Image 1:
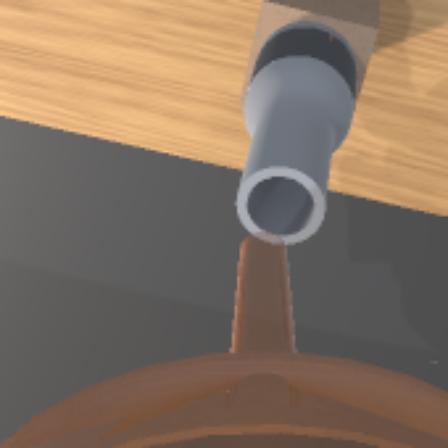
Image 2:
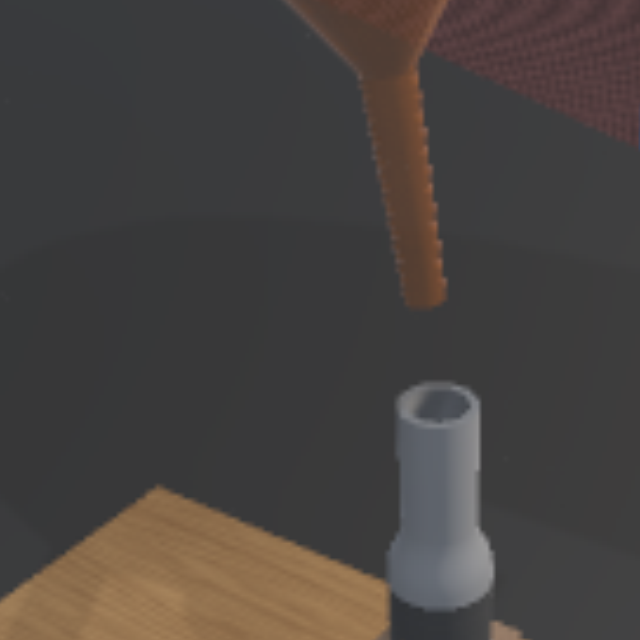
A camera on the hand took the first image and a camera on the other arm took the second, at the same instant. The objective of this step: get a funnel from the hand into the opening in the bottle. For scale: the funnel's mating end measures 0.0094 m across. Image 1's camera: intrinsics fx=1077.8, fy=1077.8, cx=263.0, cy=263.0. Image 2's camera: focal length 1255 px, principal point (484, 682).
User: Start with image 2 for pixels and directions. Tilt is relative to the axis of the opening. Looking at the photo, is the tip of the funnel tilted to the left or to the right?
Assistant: To the right.
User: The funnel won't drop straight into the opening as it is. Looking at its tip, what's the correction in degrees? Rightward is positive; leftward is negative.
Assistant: -7.5°
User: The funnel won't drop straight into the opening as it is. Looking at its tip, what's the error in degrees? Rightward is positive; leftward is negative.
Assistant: +7.5°
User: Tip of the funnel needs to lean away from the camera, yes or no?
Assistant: No
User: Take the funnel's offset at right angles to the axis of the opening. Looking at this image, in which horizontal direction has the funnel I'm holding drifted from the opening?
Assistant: To the left.
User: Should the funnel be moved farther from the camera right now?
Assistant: Yes
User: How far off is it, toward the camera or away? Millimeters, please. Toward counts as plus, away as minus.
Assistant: +6 mm
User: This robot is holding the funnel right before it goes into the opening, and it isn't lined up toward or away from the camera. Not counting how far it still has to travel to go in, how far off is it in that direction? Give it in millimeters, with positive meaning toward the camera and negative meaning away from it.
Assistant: +6 mm
